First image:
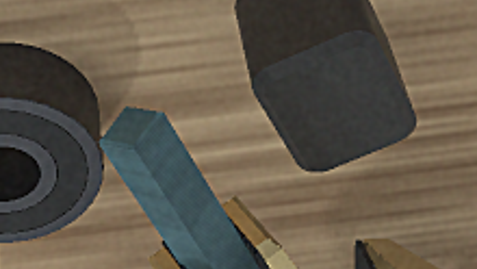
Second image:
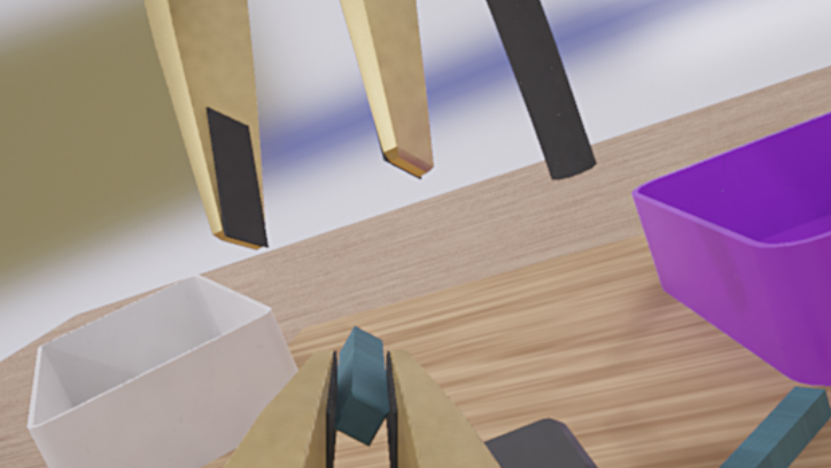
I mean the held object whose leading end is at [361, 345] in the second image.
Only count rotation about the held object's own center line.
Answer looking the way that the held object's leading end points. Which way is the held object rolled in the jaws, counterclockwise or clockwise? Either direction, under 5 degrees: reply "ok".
Clockwise
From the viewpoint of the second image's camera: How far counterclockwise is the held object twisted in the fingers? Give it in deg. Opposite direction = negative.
-28
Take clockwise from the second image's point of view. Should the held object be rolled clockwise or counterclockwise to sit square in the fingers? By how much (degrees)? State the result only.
Counterclockwise, 28 degrees
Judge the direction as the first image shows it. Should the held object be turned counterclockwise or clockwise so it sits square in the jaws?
Clockwise
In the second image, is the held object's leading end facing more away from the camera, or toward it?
Away
